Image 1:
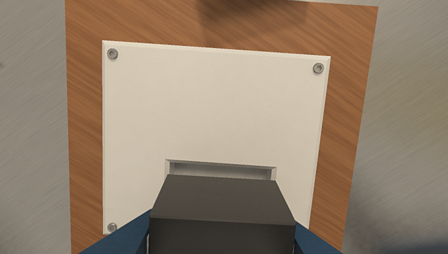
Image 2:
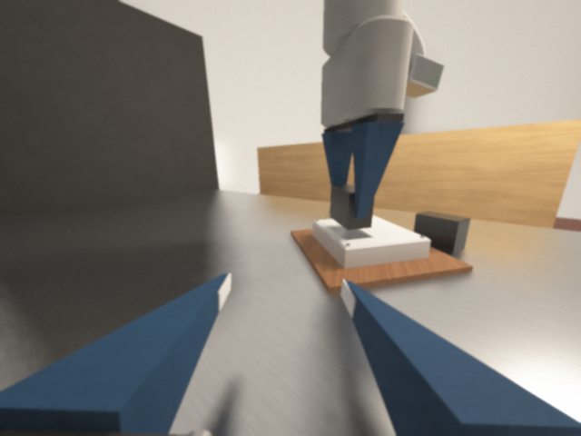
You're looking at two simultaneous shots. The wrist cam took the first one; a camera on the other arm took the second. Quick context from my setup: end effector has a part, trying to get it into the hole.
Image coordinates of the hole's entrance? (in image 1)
(218, 196)
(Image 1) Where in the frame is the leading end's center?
(219, 206)
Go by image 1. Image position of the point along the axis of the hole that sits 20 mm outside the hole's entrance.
(217, 215)
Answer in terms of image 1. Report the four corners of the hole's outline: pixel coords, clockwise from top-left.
(168, 163), (272, 170), (266, 228), (166, 221)
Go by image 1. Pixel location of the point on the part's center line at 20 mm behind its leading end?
(220, 229)
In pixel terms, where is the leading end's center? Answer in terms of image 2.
(348, 222)
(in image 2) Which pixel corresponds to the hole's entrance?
(348, 231)
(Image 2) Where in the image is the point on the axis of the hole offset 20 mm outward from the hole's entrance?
(349, 214)
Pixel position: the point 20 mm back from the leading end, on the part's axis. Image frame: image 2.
(350, 205)
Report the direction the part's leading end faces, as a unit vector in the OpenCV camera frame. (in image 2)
[0.02, 0.95, 0.30]
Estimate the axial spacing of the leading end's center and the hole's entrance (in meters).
0.0107 m
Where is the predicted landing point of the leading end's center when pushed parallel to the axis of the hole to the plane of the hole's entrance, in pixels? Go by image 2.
(348, 231)
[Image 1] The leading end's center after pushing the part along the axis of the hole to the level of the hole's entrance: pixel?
(220, 196)
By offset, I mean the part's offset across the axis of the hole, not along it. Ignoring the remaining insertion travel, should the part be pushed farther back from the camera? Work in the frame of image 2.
Yes.
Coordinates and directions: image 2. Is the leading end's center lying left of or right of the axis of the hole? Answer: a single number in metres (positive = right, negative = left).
0.0003
